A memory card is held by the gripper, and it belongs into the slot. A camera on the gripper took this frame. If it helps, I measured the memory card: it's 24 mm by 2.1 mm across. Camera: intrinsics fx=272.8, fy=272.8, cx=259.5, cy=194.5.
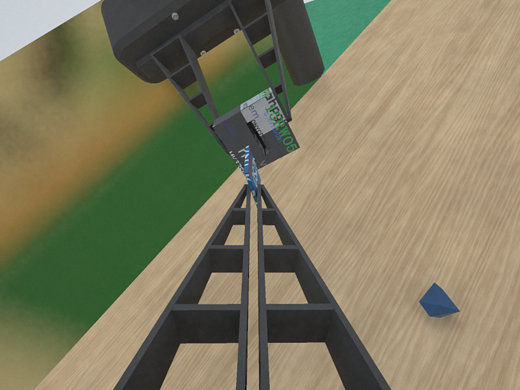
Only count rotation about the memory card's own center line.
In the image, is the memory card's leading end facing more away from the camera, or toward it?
Away
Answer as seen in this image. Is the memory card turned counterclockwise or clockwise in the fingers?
Counterclockwise
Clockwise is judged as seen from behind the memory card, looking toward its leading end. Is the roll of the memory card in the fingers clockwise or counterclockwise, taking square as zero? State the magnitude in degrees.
Counterclockwise, 17°
